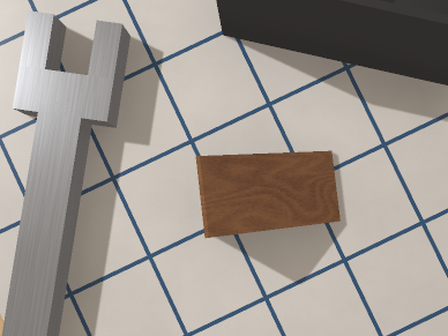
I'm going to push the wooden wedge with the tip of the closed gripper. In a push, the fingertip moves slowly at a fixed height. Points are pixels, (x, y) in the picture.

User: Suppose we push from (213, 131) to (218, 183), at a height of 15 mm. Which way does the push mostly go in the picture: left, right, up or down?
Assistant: down

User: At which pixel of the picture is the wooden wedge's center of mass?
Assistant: (254, 194)

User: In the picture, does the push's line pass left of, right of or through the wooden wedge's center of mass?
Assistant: Left of it

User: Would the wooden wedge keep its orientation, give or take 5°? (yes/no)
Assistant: no
